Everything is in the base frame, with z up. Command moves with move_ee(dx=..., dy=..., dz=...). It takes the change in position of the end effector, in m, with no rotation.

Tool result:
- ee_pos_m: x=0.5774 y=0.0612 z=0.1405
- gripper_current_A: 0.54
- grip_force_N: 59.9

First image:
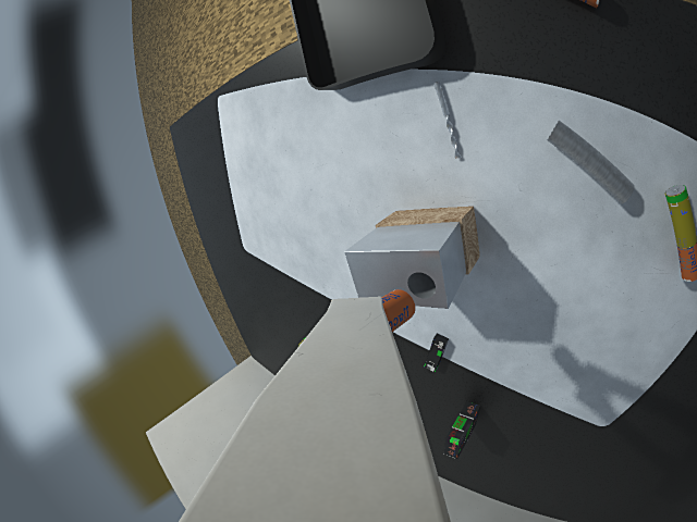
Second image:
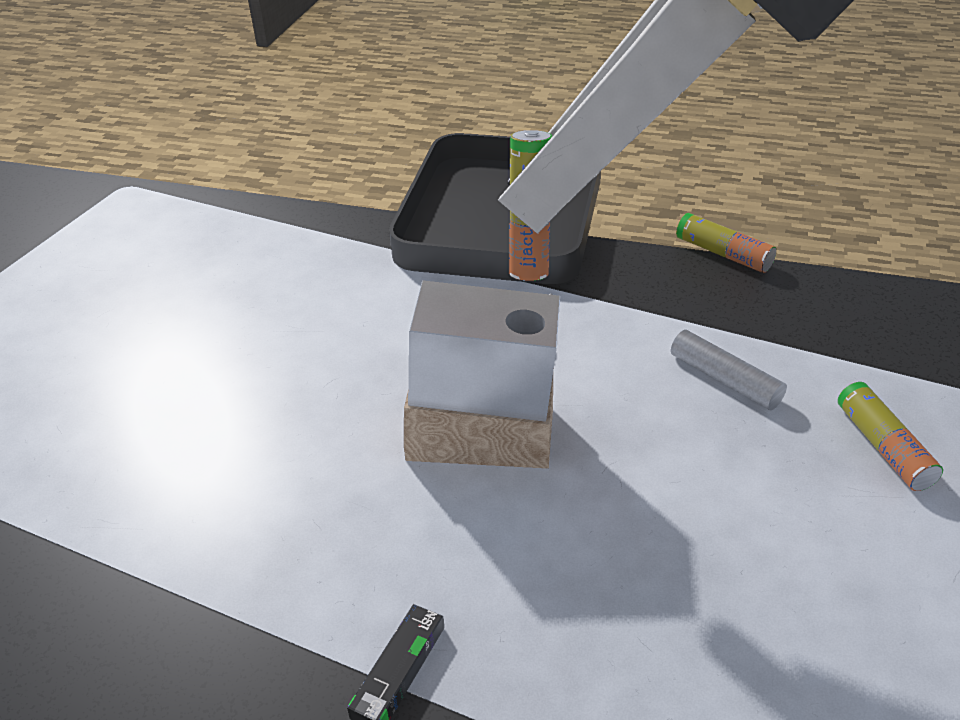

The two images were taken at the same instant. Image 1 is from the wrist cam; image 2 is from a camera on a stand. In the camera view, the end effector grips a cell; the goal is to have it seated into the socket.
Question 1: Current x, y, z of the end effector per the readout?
x=0.5774 y=0.0612 z=0.1405
